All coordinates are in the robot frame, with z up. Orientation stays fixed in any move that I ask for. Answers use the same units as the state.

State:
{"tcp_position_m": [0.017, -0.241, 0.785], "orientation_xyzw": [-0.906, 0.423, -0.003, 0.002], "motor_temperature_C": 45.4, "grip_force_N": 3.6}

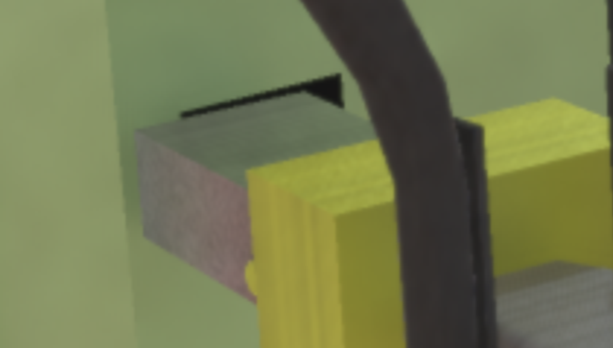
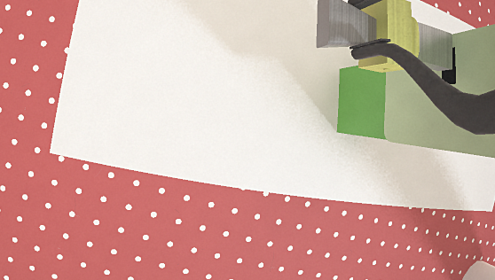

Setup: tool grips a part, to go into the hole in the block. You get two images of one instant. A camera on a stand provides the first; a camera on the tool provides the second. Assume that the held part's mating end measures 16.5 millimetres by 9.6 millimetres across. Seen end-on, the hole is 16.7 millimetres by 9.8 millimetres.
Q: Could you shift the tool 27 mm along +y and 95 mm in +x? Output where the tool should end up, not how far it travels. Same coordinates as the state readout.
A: [0.112, -0.214, 0.785]
